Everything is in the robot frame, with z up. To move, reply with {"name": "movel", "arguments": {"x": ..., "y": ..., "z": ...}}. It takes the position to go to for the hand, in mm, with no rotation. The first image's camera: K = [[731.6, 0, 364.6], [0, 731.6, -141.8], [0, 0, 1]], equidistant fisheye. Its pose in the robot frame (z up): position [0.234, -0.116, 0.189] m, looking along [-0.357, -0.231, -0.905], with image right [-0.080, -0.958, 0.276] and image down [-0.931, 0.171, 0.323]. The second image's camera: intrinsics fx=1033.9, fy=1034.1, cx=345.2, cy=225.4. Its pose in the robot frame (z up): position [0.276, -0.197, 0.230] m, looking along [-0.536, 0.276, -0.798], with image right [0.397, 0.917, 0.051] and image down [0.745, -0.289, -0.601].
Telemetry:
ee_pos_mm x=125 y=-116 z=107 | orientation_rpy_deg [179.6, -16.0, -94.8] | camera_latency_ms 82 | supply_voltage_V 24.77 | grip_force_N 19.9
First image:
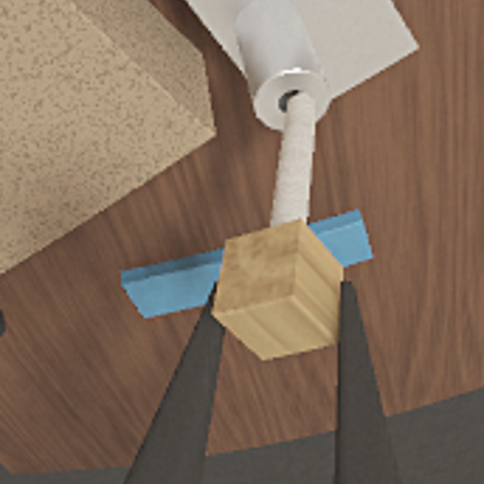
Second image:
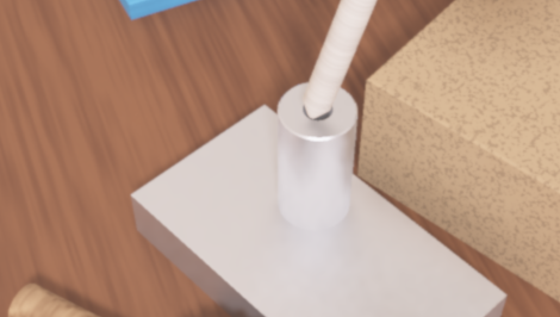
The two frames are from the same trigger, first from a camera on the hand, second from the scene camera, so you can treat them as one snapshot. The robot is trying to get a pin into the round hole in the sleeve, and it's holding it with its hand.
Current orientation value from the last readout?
[179.6, -16.0, -94.8]
